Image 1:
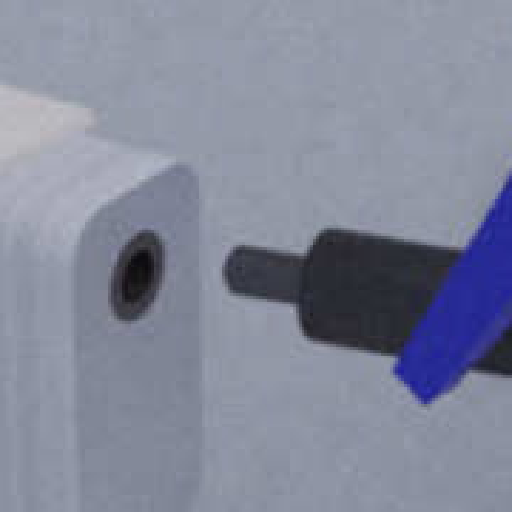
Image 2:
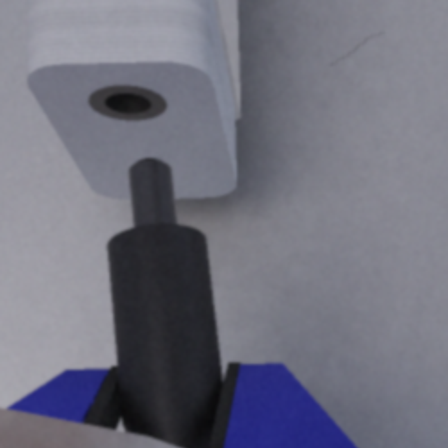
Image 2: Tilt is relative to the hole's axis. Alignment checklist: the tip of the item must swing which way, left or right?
right
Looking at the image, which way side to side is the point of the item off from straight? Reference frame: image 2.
Left
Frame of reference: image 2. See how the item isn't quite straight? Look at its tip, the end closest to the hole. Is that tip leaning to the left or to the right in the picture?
Left
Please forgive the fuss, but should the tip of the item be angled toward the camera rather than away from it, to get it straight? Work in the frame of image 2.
Yes
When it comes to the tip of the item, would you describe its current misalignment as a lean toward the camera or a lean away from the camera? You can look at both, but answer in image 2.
Away
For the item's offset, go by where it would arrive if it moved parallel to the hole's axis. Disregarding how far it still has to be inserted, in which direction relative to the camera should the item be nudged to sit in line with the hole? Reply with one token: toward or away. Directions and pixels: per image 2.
away
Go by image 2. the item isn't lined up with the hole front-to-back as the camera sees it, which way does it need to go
back, away from the camera
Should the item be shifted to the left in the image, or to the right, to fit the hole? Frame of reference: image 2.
It should be shifted to the left.
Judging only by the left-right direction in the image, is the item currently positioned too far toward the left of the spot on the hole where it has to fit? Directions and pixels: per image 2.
No
